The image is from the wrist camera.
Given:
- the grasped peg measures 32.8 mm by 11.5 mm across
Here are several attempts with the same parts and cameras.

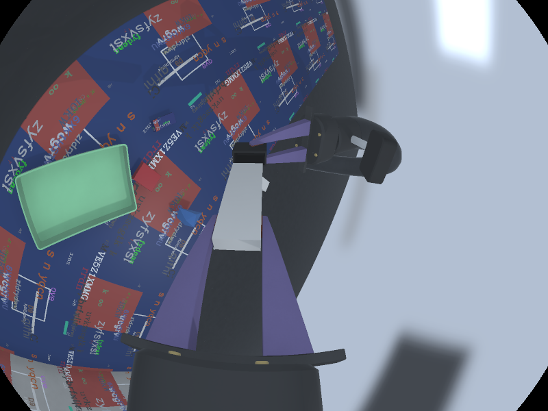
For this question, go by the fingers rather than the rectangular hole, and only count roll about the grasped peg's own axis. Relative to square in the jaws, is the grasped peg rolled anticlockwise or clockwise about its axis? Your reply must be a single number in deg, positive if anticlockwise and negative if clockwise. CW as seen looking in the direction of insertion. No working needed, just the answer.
0
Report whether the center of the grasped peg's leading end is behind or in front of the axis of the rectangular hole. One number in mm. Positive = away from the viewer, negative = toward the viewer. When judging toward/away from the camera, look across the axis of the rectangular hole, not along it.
0.0
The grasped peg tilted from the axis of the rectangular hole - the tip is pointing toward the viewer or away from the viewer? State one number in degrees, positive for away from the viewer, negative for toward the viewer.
0
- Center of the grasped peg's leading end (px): (247, 167)

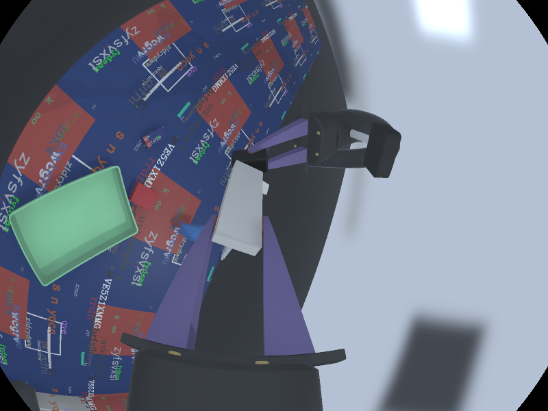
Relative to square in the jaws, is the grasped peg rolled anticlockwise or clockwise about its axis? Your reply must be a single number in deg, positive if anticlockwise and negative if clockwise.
-26
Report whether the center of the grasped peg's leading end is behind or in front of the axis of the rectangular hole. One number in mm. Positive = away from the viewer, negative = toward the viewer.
0.2
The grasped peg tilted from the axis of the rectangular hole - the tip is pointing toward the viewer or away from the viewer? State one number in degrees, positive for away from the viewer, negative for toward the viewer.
2
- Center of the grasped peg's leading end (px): (247, 170)

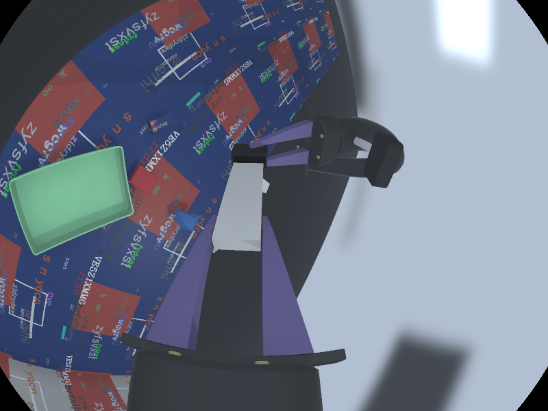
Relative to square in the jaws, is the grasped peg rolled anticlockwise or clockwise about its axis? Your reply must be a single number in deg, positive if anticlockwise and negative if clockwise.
0
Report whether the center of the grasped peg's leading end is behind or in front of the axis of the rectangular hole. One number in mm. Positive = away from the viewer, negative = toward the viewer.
1.9
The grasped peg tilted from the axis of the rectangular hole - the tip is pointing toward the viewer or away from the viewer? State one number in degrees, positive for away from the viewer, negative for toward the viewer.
0
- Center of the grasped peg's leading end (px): (248, 167)

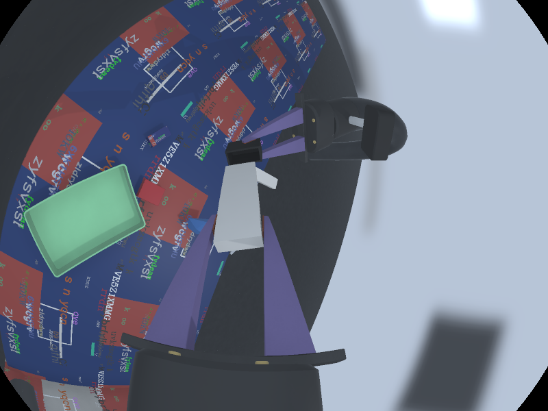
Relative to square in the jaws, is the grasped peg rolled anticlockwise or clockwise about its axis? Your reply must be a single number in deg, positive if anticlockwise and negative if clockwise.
8
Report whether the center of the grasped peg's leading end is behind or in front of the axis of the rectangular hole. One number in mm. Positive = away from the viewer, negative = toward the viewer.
6.3
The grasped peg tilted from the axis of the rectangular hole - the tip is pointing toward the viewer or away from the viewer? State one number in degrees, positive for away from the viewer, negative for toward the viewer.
1
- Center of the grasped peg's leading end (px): (241, 168)

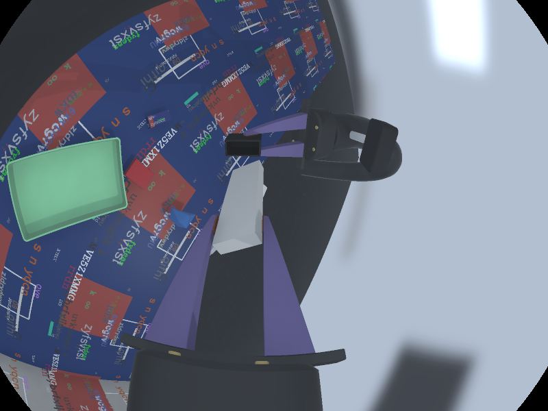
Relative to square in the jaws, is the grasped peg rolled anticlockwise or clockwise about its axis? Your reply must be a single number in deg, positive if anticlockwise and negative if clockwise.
24
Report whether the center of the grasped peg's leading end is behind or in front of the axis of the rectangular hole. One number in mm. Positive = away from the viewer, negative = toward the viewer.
17.3
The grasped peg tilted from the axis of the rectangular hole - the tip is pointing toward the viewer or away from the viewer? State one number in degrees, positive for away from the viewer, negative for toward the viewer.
-3
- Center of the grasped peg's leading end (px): (248, 169)

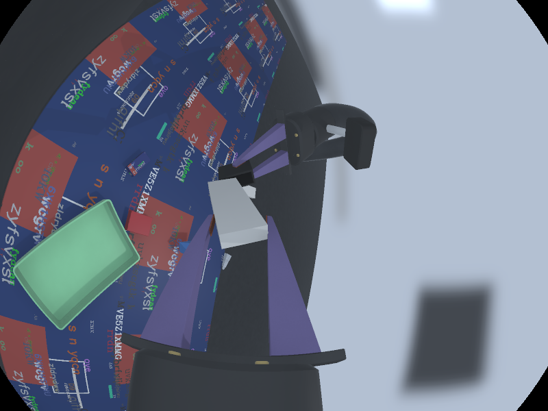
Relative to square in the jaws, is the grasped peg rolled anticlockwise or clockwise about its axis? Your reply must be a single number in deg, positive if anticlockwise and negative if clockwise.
4
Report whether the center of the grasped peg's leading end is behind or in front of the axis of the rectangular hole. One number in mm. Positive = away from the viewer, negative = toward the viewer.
-3.5
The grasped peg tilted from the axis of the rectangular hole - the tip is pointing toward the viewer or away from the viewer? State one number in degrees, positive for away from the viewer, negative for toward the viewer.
12
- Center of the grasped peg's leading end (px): (222, 184)

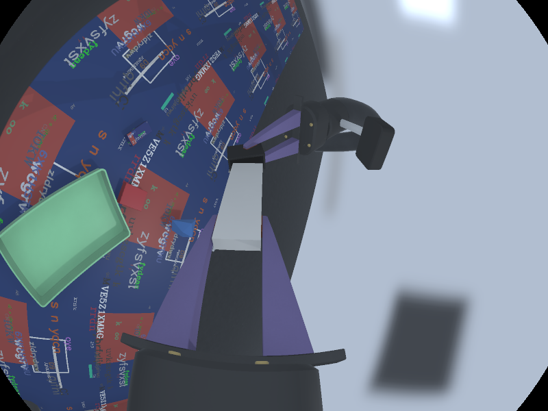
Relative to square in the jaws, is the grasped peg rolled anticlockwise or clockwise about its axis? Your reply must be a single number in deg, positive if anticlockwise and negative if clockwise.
0
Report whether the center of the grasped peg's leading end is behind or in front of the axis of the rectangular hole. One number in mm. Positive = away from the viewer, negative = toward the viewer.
2.3
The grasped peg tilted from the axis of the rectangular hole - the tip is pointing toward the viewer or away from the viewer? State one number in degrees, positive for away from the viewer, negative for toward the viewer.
7
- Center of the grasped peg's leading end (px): (247, 167)

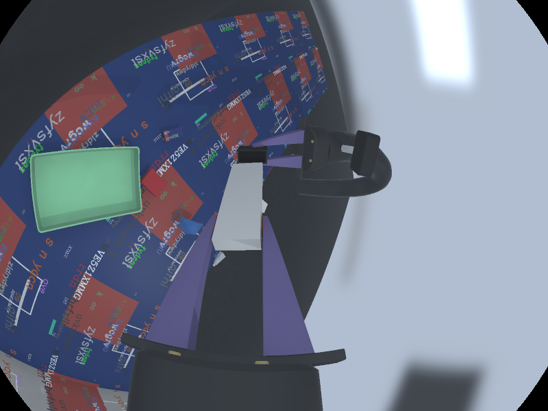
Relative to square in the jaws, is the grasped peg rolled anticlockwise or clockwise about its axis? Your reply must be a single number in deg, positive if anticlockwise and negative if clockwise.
4
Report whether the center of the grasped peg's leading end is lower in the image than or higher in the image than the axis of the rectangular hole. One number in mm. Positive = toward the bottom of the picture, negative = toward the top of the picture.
-0.2
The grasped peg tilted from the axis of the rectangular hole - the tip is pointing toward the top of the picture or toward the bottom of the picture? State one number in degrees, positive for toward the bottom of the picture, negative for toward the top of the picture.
-12
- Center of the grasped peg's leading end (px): (247, 167)
